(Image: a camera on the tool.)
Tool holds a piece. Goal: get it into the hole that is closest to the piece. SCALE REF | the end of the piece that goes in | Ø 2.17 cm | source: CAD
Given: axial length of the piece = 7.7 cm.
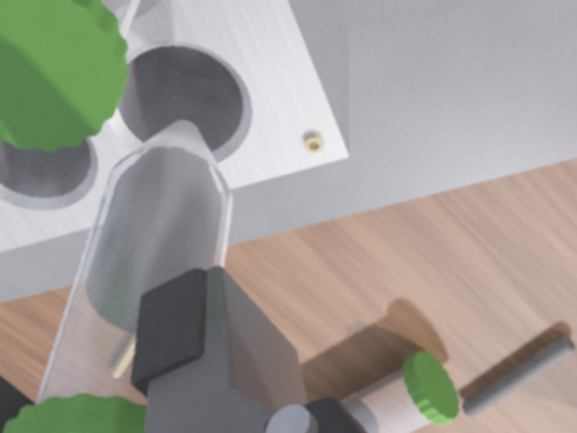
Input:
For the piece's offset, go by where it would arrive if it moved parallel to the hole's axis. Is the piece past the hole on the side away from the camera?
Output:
No

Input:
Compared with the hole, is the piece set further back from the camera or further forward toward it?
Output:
Further forward

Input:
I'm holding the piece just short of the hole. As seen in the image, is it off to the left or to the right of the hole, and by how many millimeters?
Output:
To the right, 2.2 mm

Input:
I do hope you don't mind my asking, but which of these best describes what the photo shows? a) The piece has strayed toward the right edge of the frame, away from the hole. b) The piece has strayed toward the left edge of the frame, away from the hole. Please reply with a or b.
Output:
a
